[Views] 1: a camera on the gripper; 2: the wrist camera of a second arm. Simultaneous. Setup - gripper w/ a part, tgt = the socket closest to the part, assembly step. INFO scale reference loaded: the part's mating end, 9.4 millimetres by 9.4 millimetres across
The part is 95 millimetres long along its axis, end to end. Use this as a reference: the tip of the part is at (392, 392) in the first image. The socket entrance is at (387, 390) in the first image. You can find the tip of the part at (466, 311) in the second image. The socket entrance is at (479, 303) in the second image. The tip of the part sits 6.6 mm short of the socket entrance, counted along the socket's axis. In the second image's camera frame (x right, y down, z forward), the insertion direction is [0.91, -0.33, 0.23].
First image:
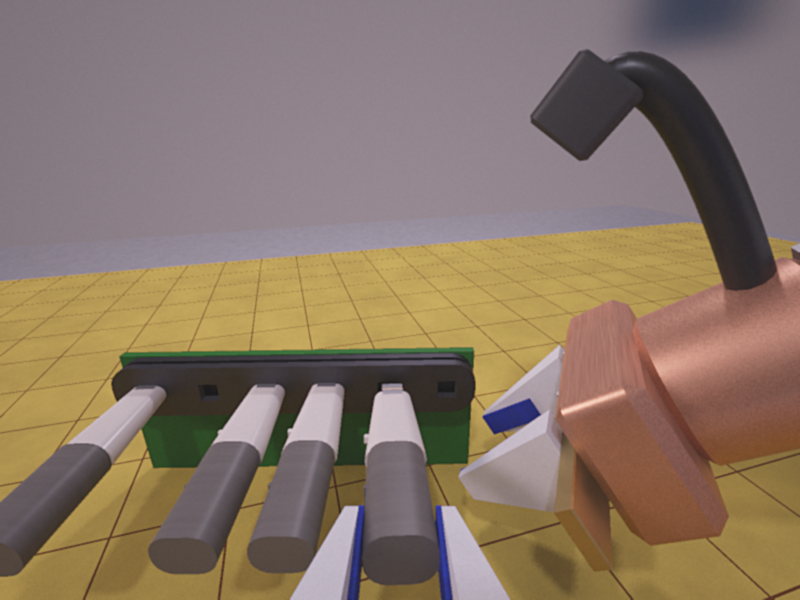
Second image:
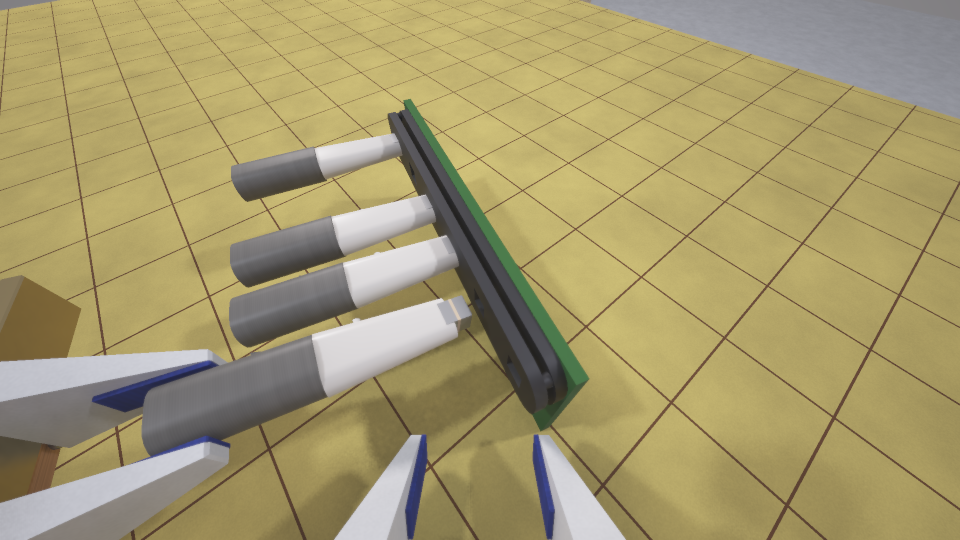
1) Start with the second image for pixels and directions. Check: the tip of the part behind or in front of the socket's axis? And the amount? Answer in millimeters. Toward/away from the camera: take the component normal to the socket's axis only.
3.9 mm in front

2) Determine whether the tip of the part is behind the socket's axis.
no

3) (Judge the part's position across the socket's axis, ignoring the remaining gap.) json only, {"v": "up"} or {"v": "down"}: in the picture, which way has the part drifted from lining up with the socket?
{"v": "down"}

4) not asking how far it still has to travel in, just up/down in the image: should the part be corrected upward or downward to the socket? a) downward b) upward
b

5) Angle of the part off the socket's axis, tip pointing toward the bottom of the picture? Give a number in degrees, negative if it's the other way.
1

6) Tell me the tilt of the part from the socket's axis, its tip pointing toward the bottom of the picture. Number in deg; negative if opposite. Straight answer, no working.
1

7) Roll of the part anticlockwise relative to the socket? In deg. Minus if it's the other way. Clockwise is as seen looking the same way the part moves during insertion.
-1

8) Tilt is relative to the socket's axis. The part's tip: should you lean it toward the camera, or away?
toward

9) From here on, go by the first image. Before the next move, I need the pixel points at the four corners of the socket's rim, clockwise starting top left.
(377, 382), (396, 381), (396, 398), (378, 398)

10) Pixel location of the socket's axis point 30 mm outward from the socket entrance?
(385, 429)

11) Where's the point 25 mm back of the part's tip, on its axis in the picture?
(393, 419)

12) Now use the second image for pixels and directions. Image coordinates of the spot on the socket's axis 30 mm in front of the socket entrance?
(407, 331)

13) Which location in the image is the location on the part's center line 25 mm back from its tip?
(403, 334)

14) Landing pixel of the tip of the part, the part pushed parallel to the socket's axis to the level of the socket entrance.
(481, 305)

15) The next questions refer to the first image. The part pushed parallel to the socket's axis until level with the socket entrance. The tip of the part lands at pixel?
(392, 385)

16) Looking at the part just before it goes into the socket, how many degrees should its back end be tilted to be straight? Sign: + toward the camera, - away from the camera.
-7°
